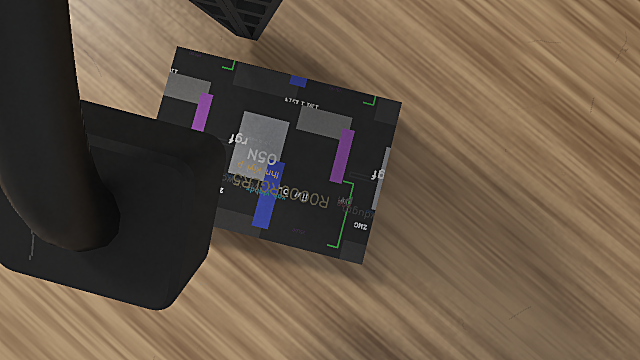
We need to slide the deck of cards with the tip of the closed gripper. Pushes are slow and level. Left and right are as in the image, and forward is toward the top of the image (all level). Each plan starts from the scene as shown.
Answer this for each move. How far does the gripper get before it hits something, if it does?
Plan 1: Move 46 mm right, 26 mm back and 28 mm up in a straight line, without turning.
All the way
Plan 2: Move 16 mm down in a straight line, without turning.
About 9 mm
